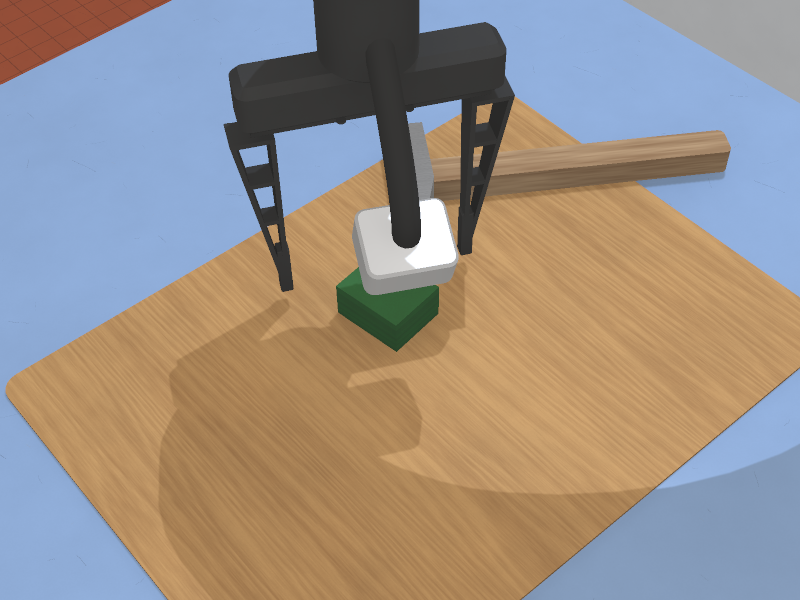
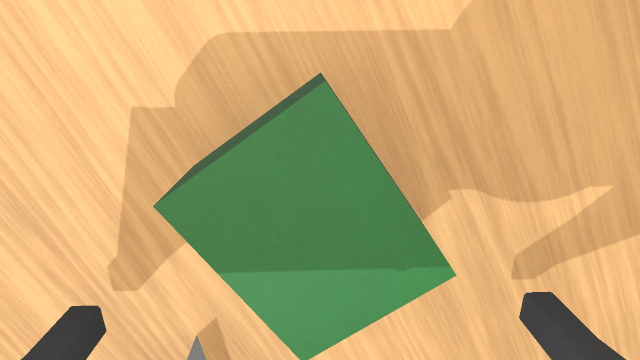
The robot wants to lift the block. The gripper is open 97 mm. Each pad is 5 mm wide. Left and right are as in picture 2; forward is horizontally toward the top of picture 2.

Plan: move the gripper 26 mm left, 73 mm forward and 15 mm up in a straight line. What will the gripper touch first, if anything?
Nothing
